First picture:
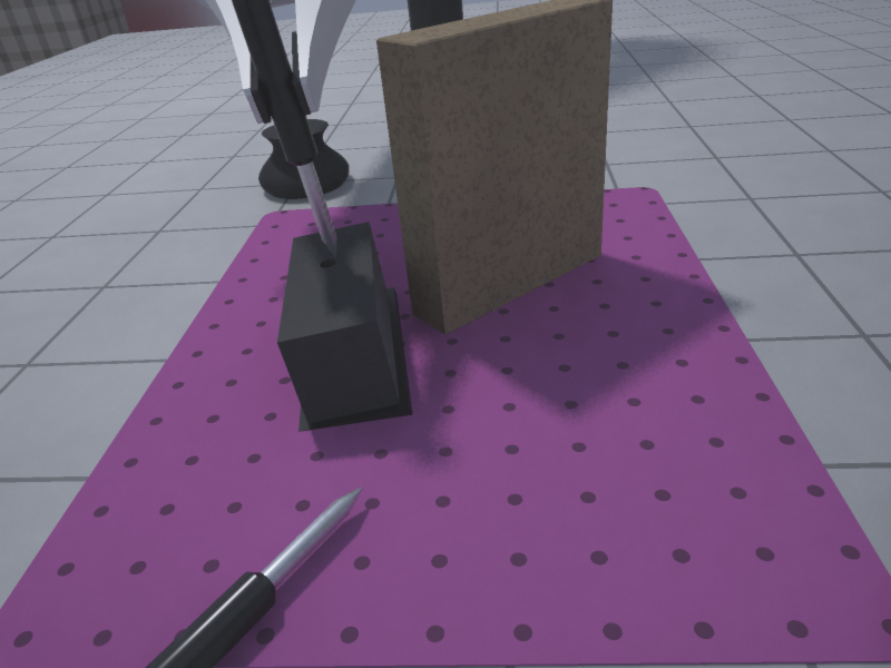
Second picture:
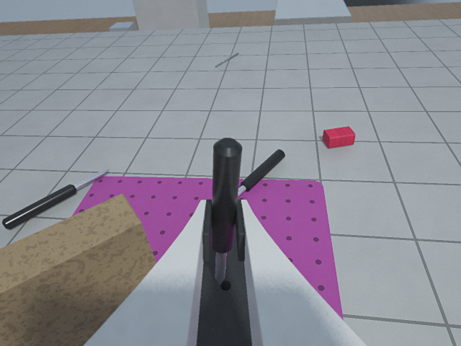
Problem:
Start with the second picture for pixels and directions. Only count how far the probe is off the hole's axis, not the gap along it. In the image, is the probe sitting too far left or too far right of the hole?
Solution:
Left

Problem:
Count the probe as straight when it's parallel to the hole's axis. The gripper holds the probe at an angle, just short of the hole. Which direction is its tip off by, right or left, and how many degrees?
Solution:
Left, 2 degrees

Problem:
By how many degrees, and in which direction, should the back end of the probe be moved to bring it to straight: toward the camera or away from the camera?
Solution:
2°, away from the camera

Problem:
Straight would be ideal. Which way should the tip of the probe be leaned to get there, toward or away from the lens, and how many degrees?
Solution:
Toward the lens, 2°

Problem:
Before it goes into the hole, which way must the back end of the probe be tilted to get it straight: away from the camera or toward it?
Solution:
The back end must be tilted 2° away from the camera.
